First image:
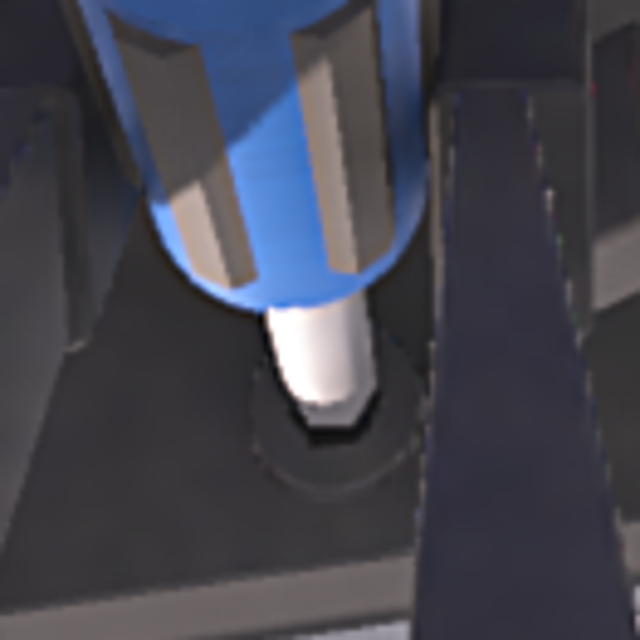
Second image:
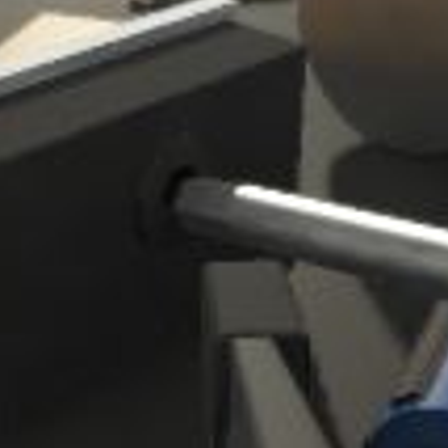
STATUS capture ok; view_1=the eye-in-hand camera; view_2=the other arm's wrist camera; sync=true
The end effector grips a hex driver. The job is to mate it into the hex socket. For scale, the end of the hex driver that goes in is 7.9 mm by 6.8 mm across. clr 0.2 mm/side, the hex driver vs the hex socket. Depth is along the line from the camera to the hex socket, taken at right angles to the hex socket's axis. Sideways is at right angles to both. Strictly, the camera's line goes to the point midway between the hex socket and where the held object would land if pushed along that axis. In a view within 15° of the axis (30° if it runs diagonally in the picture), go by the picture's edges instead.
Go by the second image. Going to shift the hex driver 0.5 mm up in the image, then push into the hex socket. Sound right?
No. Tilt the hex driver's rear end 8° down in the image and 5° farther from the camera, pivoting on its tip. Turn it 7° counterclockwise, as seen from its rear end. Then make that move, and push it straight in.
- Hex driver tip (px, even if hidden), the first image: [332, 386]
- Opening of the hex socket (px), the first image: [335, 401]
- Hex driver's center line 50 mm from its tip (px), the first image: [297, 204]
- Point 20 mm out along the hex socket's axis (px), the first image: [319, 302]
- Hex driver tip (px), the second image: [190, 202]
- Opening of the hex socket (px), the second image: [181, 193]
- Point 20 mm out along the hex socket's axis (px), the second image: [293, 243]
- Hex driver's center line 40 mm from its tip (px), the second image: [437, 263]
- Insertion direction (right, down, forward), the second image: [-0.70, -0.24, 0.67]
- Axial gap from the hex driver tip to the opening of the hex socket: 1.8 mm
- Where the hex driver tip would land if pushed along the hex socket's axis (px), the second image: [181, 198]
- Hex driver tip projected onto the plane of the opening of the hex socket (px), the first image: [333, 394]
